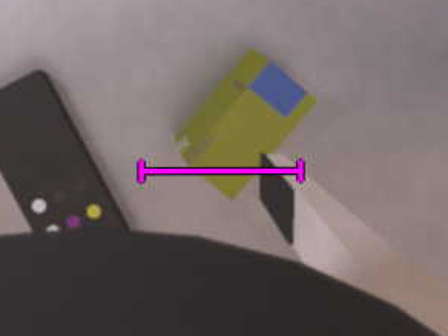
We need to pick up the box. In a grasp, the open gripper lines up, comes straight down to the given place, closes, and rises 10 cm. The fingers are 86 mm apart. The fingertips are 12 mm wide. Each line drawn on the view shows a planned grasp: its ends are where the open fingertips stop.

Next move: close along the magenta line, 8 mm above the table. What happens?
It slips out as the fingers close.
